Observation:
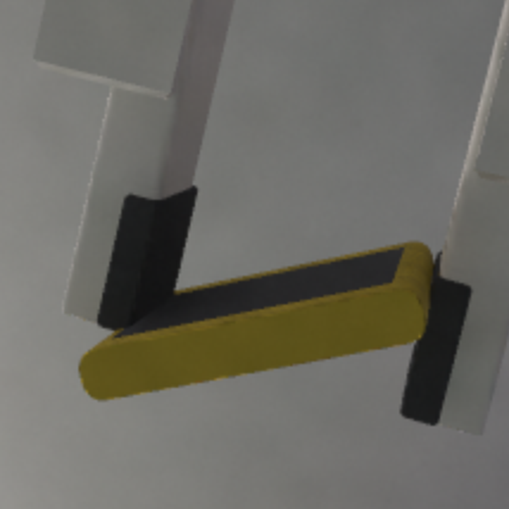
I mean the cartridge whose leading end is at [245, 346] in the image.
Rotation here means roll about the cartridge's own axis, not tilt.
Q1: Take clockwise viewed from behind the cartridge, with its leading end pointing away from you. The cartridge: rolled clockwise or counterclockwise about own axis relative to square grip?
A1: clockwise
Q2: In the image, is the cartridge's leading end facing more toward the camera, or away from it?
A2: toward
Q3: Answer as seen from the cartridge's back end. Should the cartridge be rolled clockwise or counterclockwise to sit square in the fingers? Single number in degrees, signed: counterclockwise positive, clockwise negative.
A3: 27
